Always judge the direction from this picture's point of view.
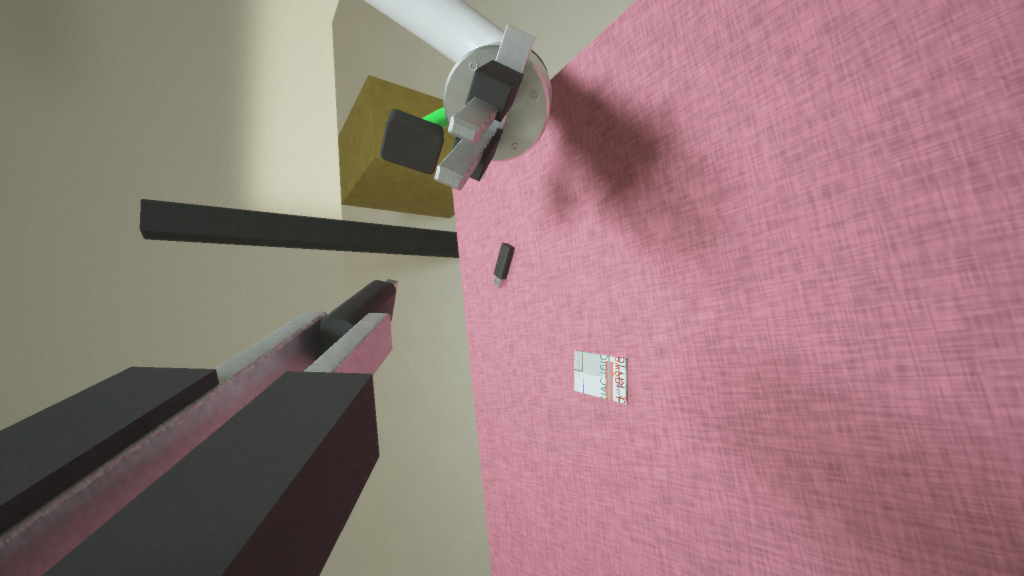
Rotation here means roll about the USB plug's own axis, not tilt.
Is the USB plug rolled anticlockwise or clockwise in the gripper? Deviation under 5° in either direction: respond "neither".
clockwise
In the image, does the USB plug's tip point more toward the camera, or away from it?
away
